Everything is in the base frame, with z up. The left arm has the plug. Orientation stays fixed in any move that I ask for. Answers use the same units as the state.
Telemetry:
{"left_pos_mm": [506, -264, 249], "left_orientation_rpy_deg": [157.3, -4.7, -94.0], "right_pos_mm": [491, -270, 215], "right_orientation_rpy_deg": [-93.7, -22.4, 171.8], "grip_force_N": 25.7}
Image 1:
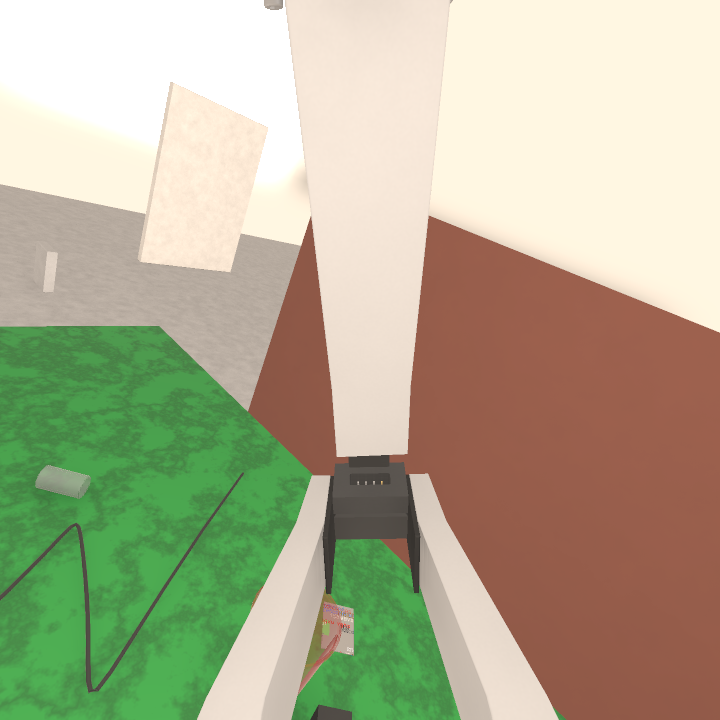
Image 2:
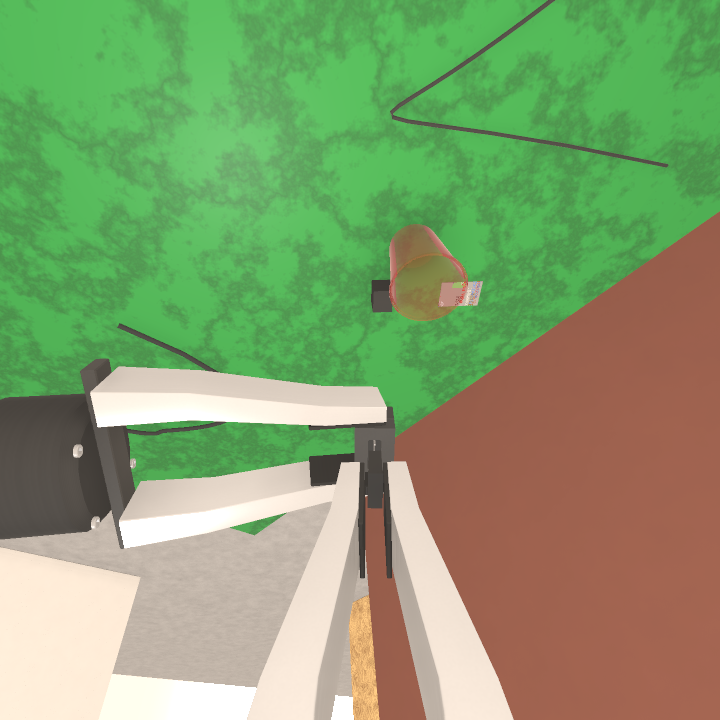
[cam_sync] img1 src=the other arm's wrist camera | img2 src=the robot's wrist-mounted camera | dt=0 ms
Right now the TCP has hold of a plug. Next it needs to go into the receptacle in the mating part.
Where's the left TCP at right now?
[506, -264, 249]
